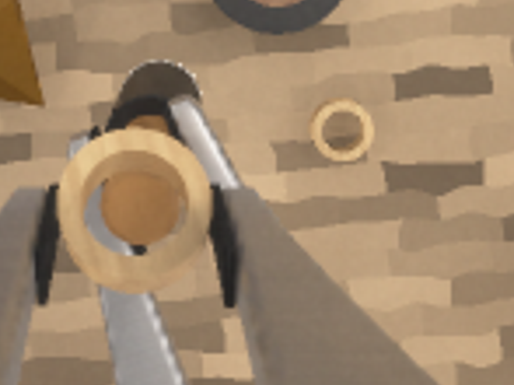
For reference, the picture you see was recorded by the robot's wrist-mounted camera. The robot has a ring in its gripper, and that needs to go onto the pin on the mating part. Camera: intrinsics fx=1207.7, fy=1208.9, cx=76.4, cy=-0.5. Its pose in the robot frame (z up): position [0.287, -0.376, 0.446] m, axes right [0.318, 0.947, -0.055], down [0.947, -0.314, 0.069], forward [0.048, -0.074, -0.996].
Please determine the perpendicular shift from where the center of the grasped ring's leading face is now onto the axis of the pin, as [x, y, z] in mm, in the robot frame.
[1.7, -0.7, 0.0]

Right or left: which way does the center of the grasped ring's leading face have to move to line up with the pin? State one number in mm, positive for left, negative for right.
0.1

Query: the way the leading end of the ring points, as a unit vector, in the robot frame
[0.48, -0.15, -0.87]

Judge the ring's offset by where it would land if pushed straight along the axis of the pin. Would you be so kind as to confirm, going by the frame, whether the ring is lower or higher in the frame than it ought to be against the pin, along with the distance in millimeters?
Higher, 1.8 mm

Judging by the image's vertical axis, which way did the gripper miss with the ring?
Up

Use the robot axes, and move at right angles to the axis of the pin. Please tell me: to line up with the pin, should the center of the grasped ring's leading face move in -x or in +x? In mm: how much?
+x, 1.7 mm

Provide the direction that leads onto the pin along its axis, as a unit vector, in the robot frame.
[0.01, 0.04, -1.00]

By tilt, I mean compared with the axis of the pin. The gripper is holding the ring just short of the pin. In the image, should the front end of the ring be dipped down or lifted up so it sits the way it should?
up

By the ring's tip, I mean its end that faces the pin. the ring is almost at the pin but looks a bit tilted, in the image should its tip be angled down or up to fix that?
its tip should be angled up.
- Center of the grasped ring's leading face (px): [135, 219]
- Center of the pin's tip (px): [139, 207]
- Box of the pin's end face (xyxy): [107, 176, 171, 239]
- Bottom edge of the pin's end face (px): [139, 239]
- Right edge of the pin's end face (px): [172, 208]
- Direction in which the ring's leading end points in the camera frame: [0.06, 0.44, 0.90]
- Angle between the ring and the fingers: 34 degrees
